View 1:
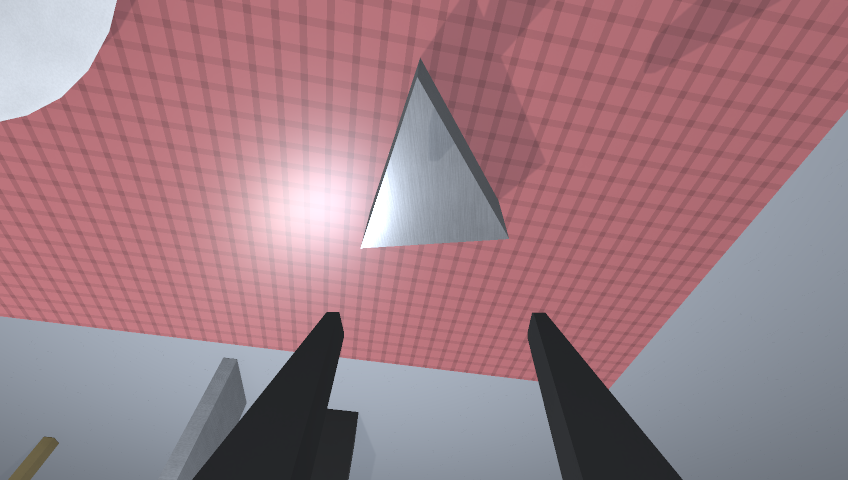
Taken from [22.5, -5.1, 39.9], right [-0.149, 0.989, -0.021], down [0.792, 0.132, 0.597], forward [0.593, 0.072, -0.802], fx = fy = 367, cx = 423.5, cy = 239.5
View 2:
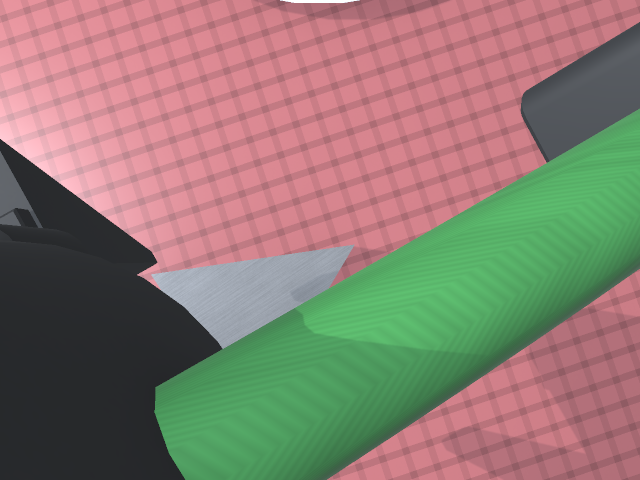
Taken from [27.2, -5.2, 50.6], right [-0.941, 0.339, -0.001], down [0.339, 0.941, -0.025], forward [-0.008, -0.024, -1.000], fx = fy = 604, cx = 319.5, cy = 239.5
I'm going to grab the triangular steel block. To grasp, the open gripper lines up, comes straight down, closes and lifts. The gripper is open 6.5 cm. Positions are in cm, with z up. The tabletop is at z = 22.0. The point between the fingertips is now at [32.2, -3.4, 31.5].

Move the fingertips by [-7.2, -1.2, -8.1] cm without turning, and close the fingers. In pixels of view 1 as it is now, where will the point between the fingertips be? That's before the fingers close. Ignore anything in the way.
[434, 46]

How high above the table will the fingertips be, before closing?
1.4 cm

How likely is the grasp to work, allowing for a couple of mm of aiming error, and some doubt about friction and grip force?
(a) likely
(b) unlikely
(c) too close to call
b

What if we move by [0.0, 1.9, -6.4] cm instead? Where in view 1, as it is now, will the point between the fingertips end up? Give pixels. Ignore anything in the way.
[472, 225]

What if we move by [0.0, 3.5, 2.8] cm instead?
[552, 409]
